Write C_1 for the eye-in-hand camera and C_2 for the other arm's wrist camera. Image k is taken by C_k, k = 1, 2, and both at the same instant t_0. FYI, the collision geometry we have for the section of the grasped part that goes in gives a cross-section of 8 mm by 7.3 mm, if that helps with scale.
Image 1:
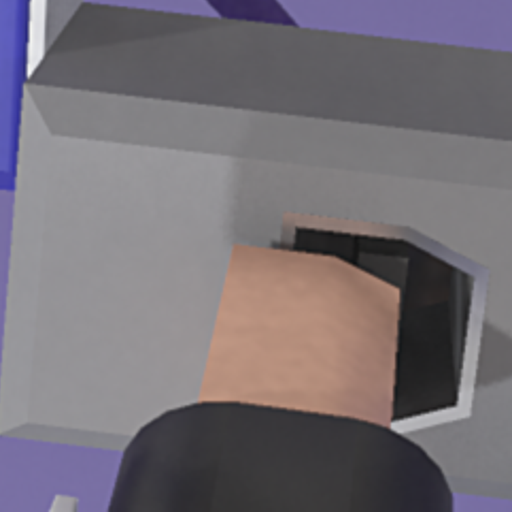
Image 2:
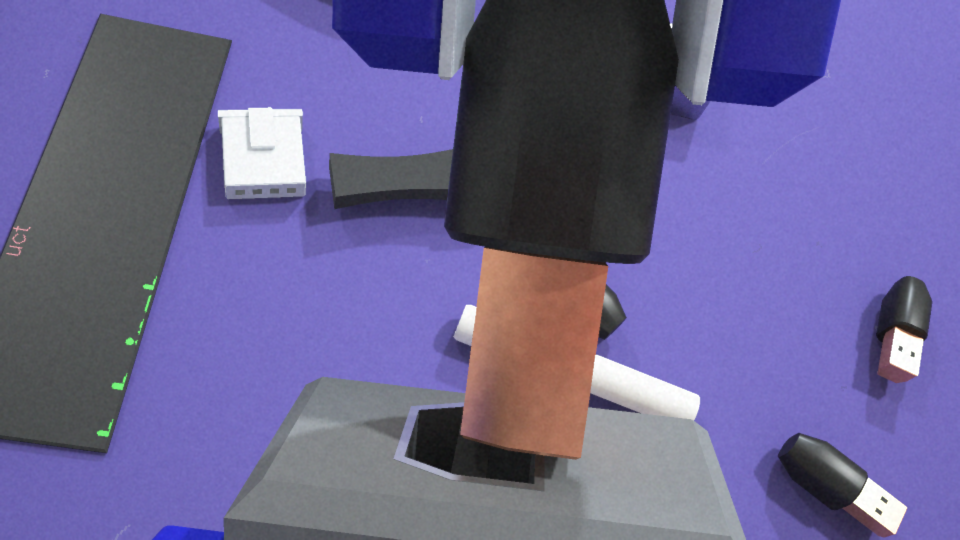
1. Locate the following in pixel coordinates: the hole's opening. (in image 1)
[375, 330]
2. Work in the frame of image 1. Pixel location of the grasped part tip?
[309, 329]
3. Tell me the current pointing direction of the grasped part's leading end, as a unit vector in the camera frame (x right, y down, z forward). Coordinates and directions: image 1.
[0.10, -0.38, 0.92]
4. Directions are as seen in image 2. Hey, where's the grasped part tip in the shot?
[519, 432]
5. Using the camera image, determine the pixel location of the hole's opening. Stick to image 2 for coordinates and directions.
[473, 439]
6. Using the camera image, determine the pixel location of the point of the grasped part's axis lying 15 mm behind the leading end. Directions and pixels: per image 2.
[551, 199]
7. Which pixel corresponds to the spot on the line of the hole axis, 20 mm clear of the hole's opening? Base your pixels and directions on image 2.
[503, 131]
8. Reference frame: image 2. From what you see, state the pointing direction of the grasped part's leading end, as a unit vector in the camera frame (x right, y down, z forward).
[-0.12, 0.98, 0.12]
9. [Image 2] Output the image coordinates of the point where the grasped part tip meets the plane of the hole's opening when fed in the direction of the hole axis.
[518, 445]
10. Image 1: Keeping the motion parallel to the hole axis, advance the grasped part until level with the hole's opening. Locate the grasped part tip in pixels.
[310, 320]
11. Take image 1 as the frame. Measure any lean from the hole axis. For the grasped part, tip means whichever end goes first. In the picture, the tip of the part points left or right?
right
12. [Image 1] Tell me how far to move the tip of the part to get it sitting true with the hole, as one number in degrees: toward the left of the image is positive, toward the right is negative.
2°
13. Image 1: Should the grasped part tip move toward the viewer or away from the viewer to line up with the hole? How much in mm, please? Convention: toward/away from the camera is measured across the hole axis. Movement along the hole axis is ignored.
0.3 mm away
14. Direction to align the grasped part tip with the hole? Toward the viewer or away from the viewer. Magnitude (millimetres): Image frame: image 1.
0.3 mm away
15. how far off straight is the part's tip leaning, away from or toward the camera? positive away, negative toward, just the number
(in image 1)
-11°
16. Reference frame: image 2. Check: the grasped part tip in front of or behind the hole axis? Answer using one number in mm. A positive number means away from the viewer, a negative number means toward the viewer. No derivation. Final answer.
-0.1
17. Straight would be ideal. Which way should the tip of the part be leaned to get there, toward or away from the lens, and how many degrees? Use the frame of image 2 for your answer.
Away from the lens, 12°
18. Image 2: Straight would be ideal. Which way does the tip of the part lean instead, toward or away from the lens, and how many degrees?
Toward the lens, 12°
